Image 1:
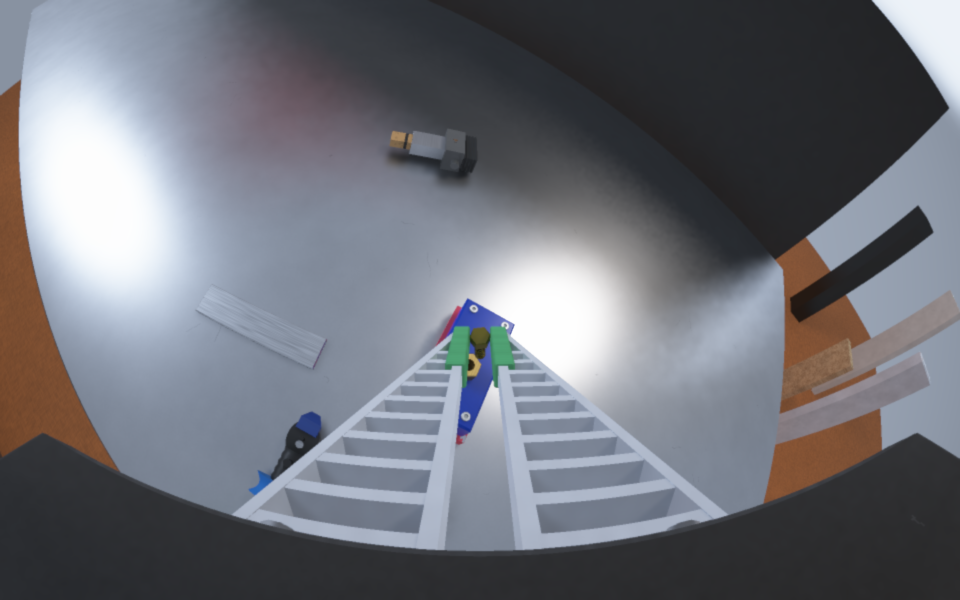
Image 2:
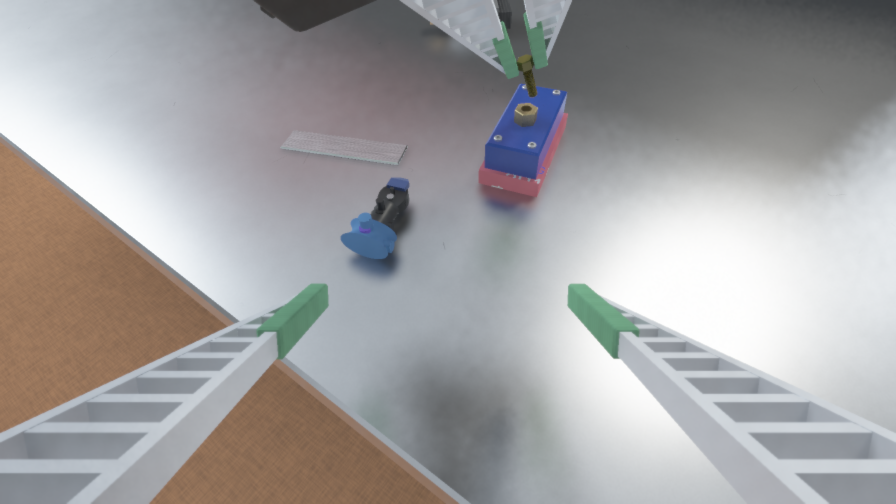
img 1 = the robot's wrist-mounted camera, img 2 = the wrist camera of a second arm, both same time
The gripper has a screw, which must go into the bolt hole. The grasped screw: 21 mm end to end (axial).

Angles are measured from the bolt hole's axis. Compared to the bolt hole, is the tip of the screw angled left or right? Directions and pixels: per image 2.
Right.
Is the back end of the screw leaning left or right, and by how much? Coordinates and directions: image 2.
Left, 18°
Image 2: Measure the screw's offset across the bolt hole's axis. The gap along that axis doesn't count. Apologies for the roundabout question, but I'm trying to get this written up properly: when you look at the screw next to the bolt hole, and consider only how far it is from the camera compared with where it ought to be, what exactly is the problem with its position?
It's too far from the camera
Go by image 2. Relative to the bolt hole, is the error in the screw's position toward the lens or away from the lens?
Away from the lens
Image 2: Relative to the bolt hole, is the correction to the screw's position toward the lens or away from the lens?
Toward the lens
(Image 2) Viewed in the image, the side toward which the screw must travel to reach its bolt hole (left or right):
Left
